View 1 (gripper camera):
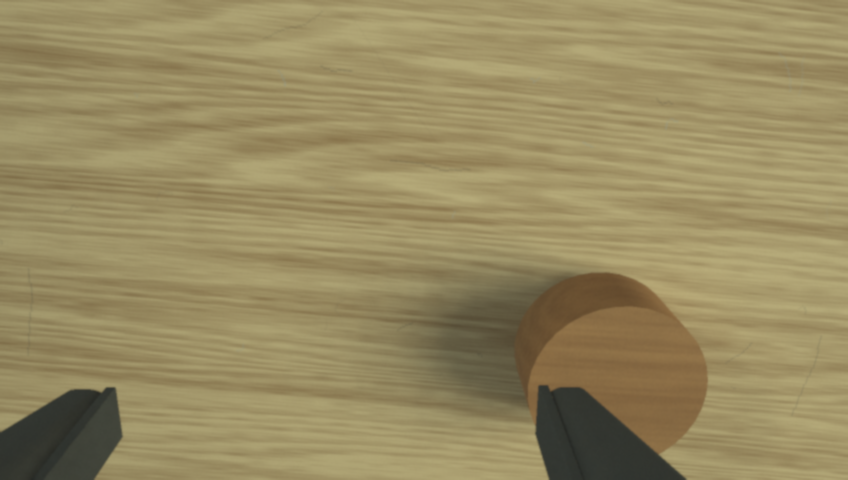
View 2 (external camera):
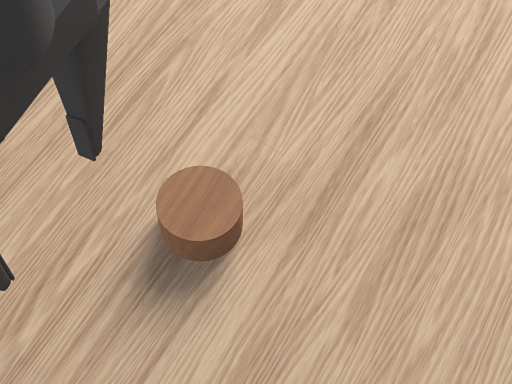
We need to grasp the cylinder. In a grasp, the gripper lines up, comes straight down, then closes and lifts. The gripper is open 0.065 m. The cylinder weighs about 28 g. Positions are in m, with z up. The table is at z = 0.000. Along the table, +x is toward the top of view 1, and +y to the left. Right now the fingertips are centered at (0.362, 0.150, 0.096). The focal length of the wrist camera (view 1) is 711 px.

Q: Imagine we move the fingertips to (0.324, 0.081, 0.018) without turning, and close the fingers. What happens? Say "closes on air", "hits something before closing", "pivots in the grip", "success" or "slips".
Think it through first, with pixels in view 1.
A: Open fingertips: (493, 377) and (724, 376)
Their height above the table: 0.018 m
Way in: clear.
The fingers overlap it by 0.008 m from their tips.
Width at the pads: 0.047 m
Once gripped, the pads press on it head-on.
Weight: about 28 g
Center of mass: (605, 367), 0.001 m horizontally from the middle of where it's gripped
The pads can hold that.
Answer: success

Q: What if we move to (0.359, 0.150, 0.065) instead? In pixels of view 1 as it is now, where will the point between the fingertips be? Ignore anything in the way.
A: (346, 341)

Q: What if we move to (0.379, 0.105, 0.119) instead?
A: (674, 388)

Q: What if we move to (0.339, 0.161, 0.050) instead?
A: (306, 394)

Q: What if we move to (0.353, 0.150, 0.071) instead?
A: (344, 383)

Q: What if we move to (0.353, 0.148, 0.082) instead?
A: (350, 411)

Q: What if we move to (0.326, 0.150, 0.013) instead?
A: (365, 366)
